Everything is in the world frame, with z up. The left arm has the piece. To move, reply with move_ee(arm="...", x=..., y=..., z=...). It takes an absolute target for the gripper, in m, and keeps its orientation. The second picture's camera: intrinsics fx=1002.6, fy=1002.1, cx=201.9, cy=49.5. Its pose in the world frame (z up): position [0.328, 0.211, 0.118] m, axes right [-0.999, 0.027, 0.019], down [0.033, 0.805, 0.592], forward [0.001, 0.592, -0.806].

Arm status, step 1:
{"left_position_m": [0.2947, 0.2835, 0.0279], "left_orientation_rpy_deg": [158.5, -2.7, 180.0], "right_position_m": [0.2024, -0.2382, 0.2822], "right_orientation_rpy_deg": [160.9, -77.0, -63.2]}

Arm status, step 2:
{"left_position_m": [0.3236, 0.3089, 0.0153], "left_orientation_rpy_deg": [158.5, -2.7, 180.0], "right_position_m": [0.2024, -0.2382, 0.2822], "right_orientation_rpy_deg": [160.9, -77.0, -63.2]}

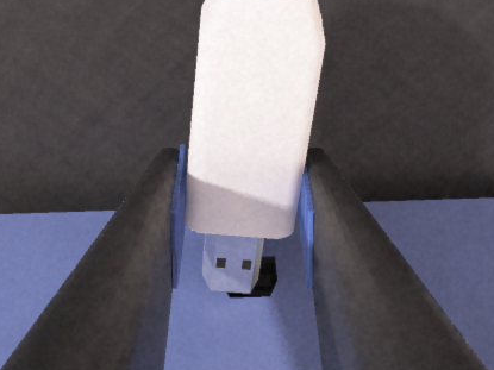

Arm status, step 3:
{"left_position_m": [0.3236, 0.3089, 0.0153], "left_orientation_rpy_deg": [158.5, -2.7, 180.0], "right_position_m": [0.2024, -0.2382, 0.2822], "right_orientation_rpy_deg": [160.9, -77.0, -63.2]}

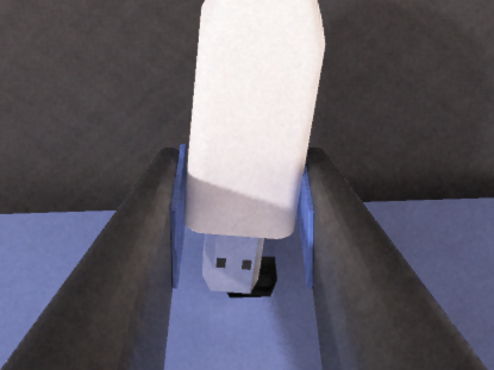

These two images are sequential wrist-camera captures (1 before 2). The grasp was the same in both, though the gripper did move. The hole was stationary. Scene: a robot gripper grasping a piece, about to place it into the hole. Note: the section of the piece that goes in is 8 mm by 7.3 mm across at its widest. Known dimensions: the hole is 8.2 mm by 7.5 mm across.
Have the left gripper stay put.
move_ee(arm="left", x=0.3236, y=0.3089, z=0.0153)

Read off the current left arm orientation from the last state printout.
[158.5, -2.7, 180.0]
